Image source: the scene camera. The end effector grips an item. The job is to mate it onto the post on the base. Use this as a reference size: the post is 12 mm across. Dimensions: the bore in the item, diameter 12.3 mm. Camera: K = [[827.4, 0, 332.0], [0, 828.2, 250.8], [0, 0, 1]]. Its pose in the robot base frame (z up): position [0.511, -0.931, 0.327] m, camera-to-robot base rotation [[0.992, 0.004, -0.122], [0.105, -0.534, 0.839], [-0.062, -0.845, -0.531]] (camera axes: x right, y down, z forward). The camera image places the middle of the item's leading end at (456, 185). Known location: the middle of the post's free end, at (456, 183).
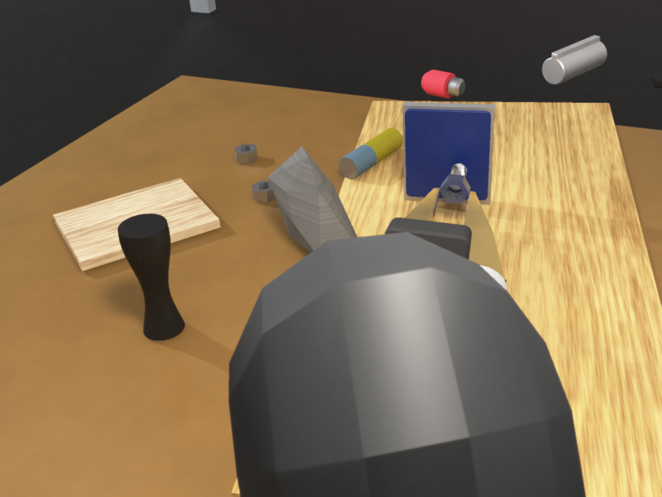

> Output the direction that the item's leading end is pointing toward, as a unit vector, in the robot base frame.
[0.15, 0.99, 0.00]
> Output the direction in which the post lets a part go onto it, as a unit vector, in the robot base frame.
[0.12, 0.99, 0.00]
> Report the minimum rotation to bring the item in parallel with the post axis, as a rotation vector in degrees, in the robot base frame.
[0, 0, 2]
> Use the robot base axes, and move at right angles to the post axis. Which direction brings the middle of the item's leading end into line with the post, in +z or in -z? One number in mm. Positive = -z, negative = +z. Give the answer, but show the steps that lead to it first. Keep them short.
Move right ≈ -0.1 mm, along [0.98, -0.12, -0.17]
Move away from the camera ≈ 0.0 mm, along [-0.17, 0.02, -0.99]
z: -0.1 × -0.17 + 0.0 × -0.99 = 0.0 mm
So: 0.0
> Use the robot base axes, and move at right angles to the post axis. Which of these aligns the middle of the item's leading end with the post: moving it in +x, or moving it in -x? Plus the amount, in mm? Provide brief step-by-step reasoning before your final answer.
Move right ≈ -0.1 mm, along [0.98, -0.12, -0.17]
Move away from the camera ≈ 0.0 mm, along [-0.17, 0.02, -0.99]
x: -0.1 × 0.98 + 0.0 × -0.17 = -0.1 mm
So: 0.1 mm -x
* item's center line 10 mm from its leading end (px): (454, 192)
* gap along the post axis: 4.1 mm
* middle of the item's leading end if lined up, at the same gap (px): (455, 185)
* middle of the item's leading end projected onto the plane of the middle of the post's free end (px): (456, 183)
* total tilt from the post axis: 2°
